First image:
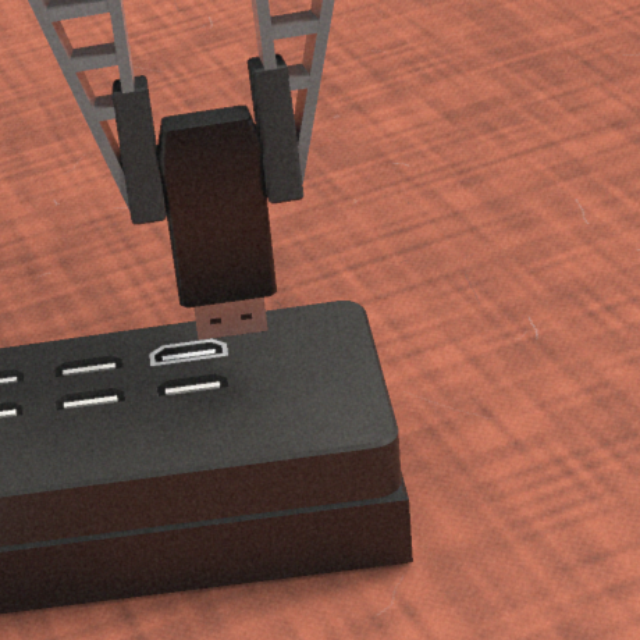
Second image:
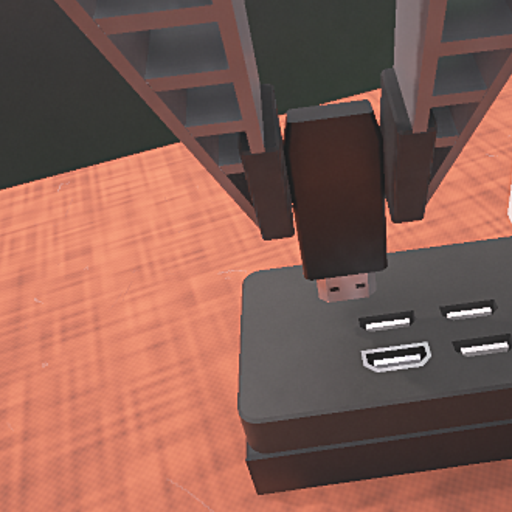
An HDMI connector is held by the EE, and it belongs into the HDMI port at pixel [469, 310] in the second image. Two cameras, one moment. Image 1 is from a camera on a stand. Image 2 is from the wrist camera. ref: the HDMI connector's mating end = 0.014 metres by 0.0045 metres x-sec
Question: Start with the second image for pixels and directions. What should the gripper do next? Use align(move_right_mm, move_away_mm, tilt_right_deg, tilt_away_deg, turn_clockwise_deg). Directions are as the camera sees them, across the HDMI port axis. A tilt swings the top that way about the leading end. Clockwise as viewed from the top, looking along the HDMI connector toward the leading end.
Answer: align(30.2, 6.9, 0, 0, 0)
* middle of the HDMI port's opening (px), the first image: (89, 398)
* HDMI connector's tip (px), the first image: (232, 330)
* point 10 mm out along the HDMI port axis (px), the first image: (82, 359)
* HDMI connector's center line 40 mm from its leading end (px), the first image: (210, 156)
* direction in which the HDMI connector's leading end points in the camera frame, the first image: [0.17, 0.80, 0.57]
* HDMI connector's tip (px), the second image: (347, 293)
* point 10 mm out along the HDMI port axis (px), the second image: (472, 281)
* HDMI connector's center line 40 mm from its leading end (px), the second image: (333, 149)
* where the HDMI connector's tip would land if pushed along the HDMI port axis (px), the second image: (350, 327)
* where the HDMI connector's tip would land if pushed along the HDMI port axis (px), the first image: (238, 377)
